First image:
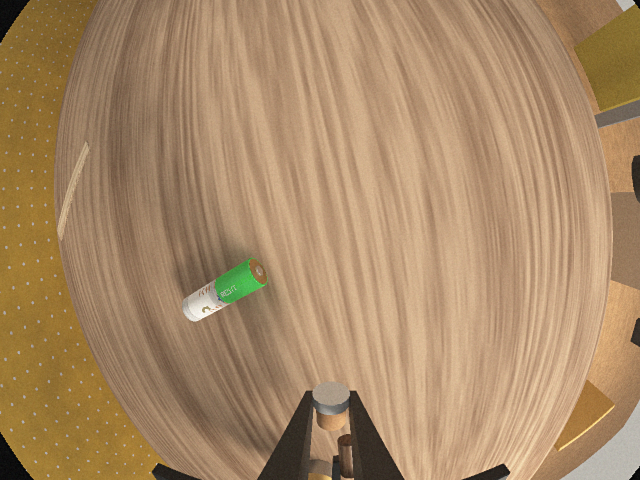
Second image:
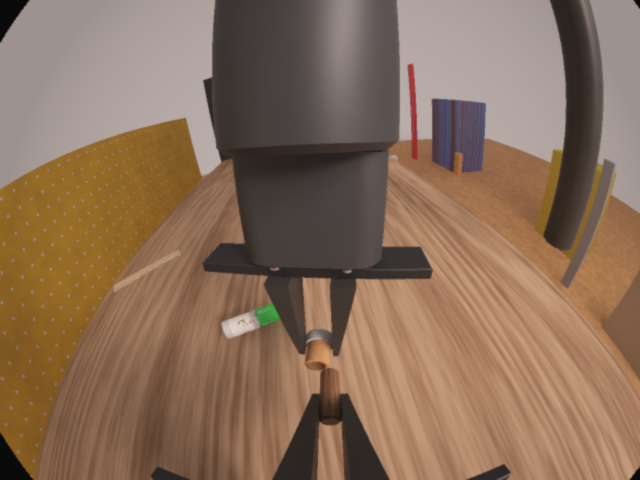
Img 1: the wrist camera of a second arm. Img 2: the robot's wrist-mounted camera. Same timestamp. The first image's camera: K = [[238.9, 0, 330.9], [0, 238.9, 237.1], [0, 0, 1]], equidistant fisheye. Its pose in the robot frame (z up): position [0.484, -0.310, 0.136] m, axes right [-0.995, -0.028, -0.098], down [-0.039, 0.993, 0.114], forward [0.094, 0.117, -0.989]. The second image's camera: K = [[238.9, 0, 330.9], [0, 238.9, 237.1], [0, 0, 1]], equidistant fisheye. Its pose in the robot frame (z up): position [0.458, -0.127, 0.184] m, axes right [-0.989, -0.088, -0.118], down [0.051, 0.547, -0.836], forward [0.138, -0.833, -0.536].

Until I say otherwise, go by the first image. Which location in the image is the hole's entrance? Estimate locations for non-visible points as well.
(331, 420)
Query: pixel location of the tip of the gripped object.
(347, 438)
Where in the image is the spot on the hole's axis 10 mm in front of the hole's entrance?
(331, 430)
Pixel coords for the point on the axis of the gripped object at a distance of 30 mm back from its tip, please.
(349, 469)
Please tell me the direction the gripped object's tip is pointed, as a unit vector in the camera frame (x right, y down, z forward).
[-0.07, -0.99, 0.11]
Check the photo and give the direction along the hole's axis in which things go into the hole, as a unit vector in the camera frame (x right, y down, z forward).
[0.00, -0.99, -0.10]
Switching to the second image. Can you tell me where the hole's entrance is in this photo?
(316, 366)
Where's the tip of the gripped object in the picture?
(329, 372)
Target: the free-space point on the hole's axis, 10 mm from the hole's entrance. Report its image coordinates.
(315, 379)
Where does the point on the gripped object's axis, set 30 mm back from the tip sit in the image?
(330, 415)
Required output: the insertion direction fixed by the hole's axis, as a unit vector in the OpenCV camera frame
[0.06, -0.54, 0.84]
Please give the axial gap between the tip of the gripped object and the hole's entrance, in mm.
8.0 mm
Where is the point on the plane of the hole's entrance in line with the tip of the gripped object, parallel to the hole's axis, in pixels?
(330, 361)
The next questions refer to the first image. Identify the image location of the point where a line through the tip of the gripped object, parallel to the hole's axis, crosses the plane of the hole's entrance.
(347, 431)
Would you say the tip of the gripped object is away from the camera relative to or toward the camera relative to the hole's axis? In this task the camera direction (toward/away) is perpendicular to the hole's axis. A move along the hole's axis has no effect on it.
toward
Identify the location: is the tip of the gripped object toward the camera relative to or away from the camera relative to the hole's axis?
toward
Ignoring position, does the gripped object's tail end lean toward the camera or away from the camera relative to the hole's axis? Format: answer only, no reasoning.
toward
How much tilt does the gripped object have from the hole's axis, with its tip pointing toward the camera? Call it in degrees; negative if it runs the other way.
-11.9
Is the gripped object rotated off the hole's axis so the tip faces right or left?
left
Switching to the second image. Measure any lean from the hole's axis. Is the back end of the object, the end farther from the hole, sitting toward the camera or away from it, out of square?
Toward the camera
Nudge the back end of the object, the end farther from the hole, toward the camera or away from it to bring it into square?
Away from it
